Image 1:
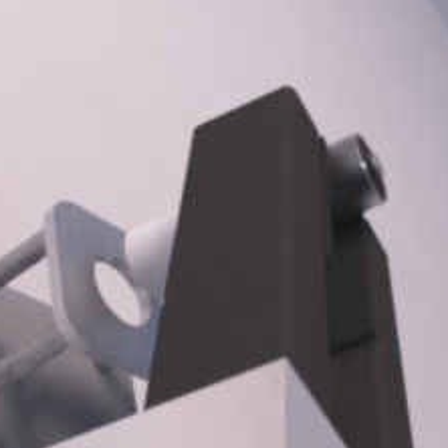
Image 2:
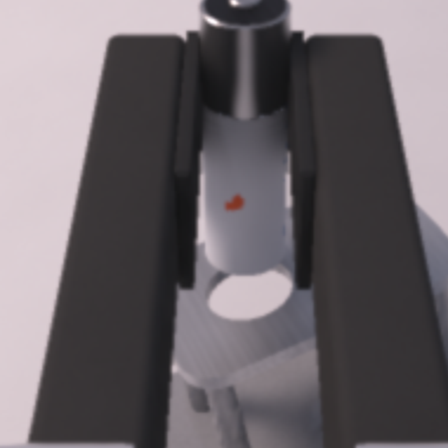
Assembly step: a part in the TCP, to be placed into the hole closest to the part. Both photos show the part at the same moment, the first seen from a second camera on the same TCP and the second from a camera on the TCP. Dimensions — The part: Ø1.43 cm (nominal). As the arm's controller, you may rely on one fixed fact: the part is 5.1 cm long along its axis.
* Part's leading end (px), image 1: (142, 264)
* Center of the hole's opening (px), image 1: (123, 290)
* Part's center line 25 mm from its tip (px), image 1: (253, 217)
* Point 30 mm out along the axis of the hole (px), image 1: (242, 212)
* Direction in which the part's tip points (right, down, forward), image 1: [-0.89, 0.37, 0.25]
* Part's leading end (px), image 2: (245, 251)
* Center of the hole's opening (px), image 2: (248, 288)
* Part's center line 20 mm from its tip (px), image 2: (245, 160)
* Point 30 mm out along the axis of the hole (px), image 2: (215, 152)
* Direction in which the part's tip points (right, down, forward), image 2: [0.00, 0.83, 0.56]
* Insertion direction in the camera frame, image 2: [0.18, 0.82, 0.55]
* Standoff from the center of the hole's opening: 4 mm
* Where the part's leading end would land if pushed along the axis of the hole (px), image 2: (249, 268)
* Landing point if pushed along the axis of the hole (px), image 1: (127, 274)

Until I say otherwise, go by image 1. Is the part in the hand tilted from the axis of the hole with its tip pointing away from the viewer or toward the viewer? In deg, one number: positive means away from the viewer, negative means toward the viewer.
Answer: -4

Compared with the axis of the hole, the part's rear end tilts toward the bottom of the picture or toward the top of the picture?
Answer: Down

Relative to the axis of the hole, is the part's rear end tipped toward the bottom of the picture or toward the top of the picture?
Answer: Down

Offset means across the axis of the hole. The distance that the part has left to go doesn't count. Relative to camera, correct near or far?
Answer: Near

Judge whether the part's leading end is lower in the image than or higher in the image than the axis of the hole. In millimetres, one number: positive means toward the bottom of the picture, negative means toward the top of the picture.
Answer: -2

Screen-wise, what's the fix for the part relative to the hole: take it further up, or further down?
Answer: Take it further down on the screen.

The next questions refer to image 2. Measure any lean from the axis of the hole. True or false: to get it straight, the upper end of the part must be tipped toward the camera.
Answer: False
